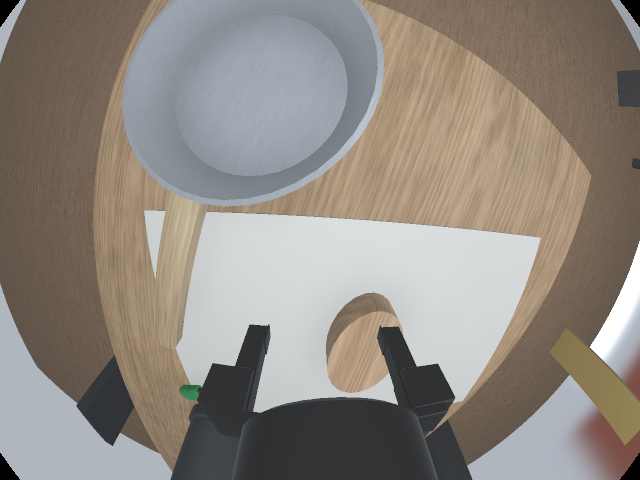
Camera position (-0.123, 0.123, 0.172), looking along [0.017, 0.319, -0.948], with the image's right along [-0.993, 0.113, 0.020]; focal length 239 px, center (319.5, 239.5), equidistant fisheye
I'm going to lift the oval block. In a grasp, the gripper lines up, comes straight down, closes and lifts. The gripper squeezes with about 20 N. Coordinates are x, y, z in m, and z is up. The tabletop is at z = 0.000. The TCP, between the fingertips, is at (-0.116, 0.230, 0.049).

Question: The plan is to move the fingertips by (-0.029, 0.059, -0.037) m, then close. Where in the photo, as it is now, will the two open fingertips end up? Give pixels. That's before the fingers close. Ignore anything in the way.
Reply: (321, 350) and (397, 347)

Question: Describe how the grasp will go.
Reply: It's held firmly, and lifts cleanly.
